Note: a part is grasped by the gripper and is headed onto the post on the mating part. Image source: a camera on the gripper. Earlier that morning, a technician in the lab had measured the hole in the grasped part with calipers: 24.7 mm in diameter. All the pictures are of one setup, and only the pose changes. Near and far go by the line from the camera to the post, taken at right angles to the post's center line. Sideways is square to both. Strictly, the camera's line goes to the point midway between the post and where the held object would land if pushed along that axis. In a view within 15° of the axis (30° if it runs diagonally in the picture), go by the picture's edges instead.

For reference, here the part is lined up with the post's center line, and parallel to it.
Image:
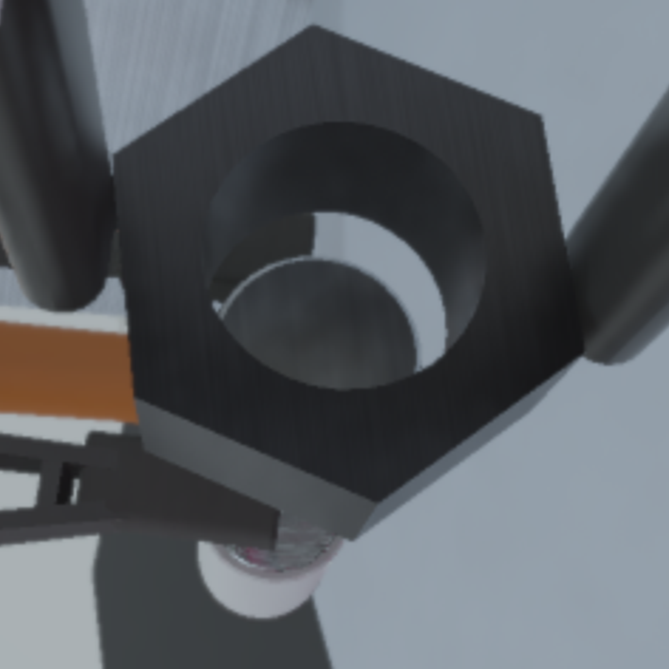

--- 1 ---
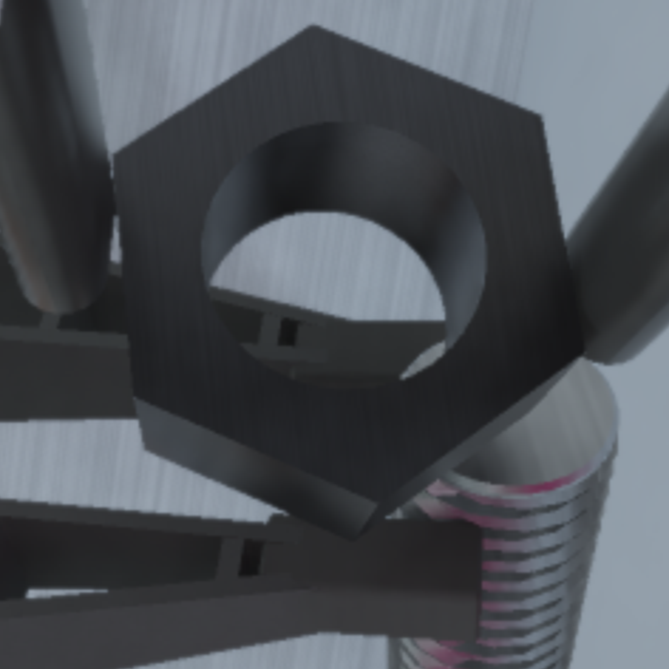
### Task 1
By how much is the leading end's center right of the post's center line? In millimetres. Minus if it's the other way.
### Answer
-18.8
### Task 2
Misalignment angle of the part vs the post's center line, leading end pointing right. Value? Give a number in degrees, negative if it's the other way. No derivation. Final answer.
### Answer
-8
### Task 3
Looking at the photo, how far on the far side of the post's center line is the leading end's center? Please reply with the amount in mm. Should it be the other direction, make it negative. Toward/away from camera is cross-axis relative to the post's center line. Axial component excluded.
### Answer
0.5

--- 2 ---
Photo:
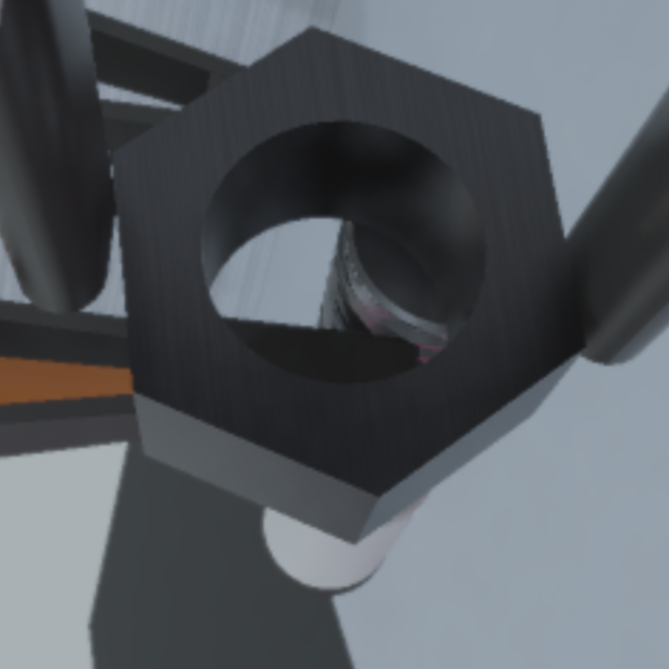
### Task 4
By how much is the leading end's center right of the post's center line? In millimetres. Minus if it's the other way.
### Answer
-9.2
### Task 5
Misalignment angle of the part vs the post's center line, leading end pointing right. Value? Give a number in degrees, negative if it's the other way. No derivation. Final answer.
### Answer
0
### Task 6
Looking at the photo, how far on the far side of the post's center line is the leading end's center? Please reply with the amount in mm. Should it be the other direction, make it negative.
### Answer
-15.9

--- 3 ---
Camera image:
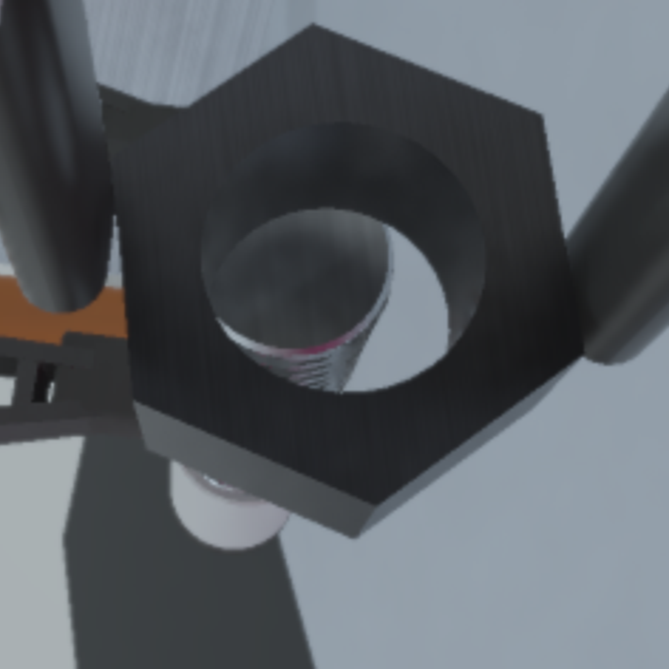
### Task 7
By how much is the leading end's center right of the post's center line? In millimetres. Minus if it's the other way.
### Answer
5.7
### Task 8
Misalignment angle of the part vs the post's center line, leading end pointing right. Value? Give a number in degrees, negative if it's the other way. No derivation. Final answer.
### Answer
2
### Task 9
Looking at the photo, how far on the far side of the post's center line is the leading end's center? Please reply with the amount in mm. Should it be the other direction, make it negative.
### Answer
-9.4

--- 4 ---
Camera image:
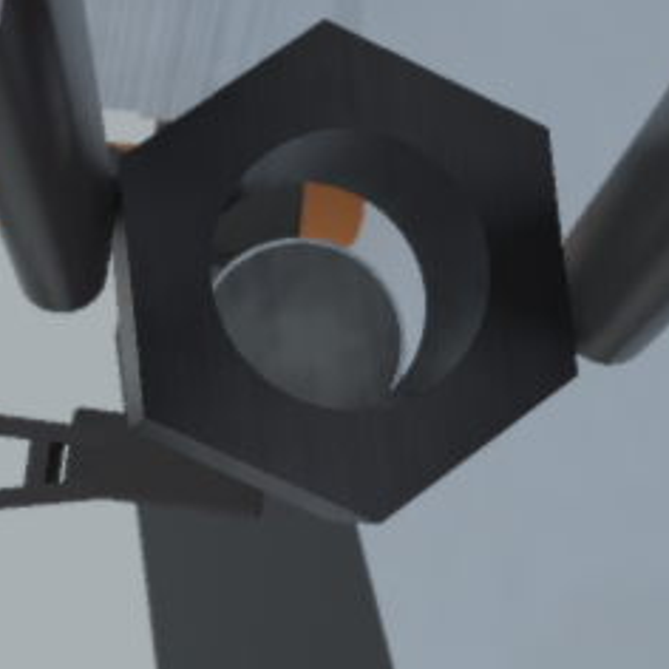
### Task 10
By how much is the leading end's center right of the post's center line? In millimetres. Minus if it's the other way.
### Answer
0.3
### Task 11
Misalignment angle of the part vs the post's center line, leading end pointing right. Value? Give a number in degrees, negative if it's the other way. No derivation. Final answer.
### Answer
-8
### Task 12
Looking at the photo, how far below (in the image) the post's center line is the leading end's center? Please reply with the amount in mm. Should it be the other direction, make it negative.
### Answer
-3.0

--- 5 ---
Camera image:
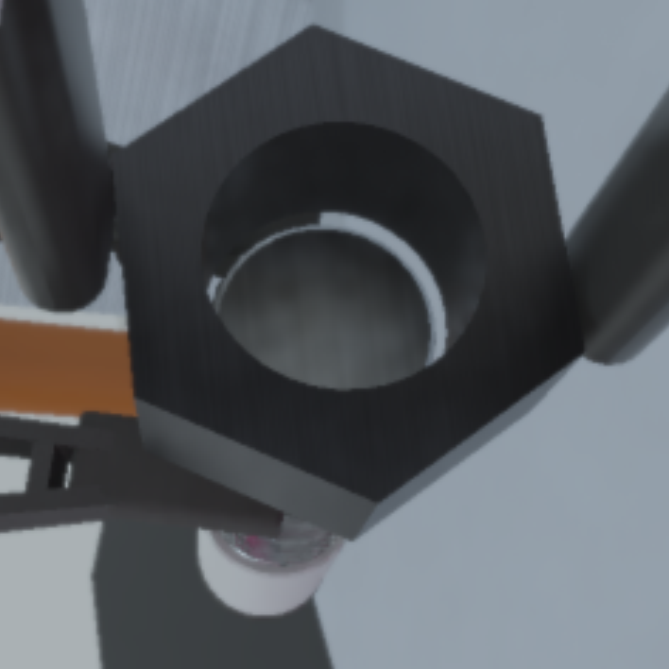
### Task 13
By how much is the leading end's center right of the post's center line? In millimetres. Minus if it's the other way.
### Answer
-0.1
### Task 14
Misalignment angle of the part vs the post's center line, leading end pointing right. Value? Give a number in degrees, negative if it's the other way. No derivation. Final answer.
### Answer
0

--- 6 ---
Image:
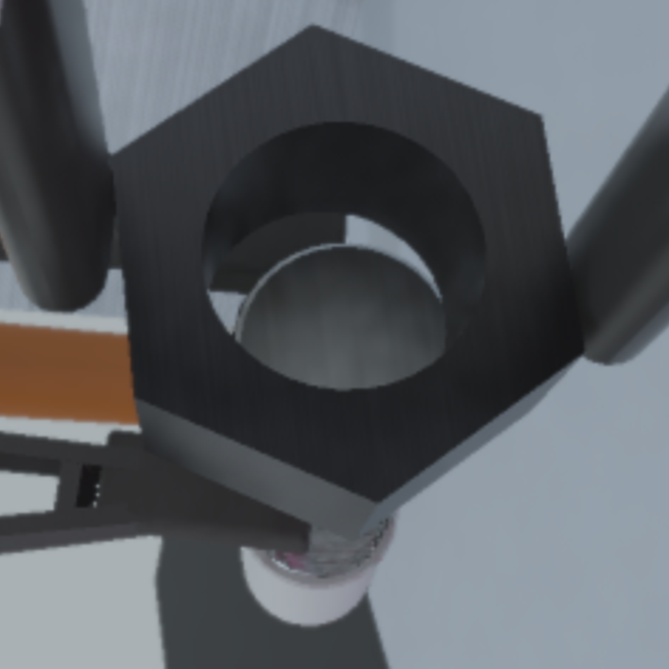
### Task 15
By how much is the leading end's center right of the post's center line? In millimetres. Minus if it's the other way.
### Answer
-2.5
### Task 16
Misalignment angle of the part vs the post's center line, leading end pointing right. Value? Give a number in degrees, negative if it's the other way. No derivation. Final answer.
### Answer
-3
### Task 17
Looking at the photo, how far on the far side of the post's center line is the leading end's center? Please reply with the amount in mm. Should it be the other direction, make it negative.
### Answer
1.1

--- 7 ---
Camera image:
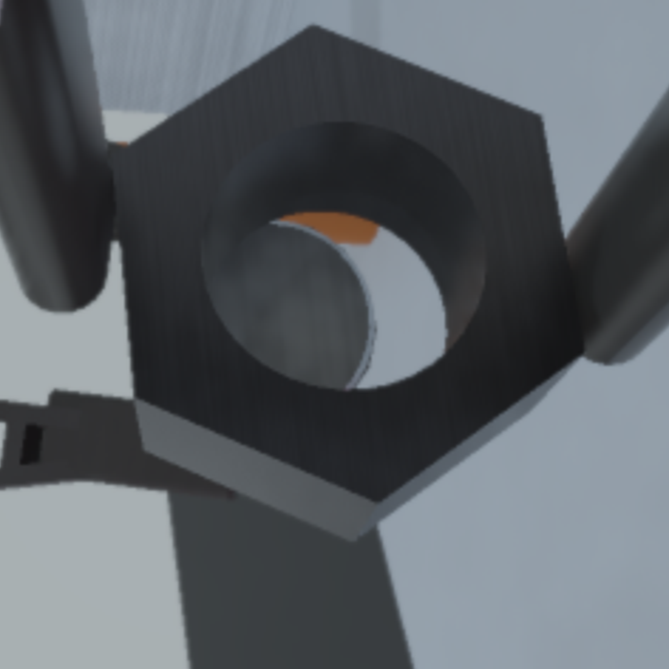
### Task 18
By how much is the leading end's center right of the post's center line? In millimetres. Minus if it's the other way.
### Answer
5.5
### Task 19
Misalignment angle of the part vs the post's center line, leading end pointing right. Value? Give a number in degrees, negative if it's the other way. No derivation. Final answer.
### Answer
-2
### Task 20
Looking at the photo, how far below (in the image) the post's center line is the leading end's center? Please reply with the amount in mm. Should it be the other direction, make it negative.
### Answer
1.7
